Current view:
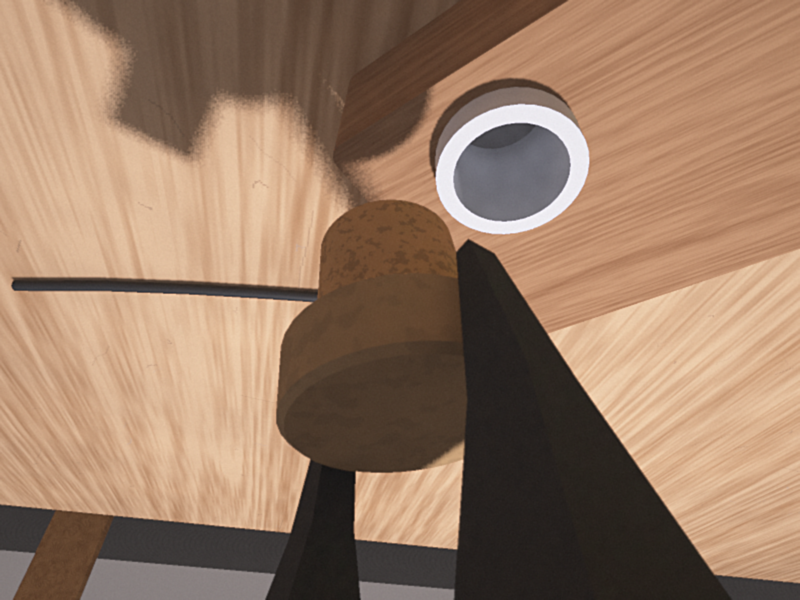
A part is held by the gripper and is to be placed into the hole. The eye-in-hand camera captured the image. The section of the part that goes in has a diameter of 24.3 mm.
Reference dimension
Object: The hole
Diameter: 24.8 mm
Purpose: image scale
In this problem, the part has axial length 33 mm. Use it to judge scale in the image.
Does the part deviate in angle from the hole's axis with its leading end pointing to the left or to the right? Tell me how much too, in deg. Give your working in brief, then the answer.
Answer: Leading end at [387, 252]
30 mm back along its center line: [406, 405]
If it were straight, that would be at [375, 404]
The difference has a component of 29.1 px to the right
At about 7.35 px/mm, that's 29.1 / 7.35 = 4.0 mm
Its rear end leans asin(4.0 / 30) = 8° that way, so its leading end points to the left
So: 8 degrees left
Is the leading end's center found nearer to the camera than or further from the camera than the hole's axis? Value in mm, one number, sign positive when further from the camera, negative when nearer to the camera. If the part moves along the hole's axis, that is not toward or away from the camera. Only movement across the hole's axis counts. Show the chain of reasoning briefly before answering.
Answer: Leading end at [387, 252], hole at [510, 176]
Gap along the axis ≈ 27.4 mm
Pushed straight in, it lands at [393, 165]
Its miss has a component of 22.8 px nearer to the camera
Scale that way ≈ 4.03 px/mm
Offset = 22.8 / 4.03 = 5.7 mm
So: -5.7
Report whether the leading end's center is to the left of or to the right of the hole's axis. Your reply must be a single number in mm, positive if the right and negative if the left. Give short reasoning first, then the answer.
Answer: Leading end at [387, 252], hole at [510, 176]
Gap along the axis ≈ 27.4 mm
Pushed straight in, it lands at [393, 165]
Its miss has a component of 116.3 px to the left
Scale that way ≈ 4.72 px/mm
Offset = 116.3 / 4.72 = 24.6 mm
So: -24.6
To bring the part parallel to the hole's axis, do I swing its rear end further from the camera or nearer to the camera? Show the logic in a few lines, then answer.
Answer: Leading end at [387, 252]
30 mm back along its center line: [406, 405]
If it were straight, that would be at [375, 404]
The difference has a component of 4.0 px further from the camera
At about 3.93 px/mm, that's 4.0 / 3.93 = 1.0 mm
Its rear end leans asin(1.0 / 30) = 2° that way, so its leading end points nearer to the camera
So: Nearer
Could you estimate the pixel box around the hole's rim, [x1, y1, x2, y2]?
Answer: [453, 122, 570, 221]
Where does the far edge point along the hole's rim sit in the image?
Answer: [509, 221]
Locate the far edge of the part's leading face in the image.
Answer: [396, 295]
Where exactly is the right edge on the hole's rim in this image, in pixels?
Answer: [570, 170]
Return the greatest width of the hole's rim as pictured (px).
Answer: 120
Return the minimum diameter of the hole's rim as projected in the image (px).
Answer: 96
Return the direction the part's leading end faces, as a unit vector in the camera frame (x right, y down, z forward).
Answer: [-0.10, -0.75, 0.65]
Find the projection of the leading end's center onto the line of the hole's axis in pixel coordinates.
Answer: [529, 265]
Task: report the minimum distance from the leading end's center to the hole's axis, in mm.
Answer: 25.3
